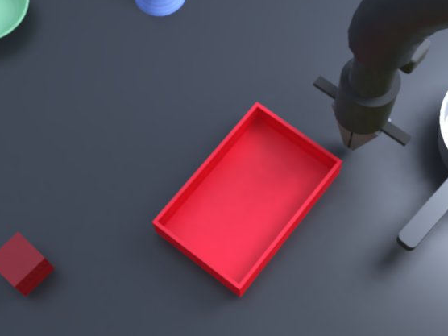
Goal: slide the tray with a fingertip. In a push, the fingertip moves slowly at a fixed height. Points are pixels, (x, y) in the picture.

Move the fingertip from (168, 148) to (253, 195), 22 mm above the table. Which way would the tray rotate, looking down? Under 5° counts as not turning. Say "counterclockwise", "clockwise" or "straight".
straight
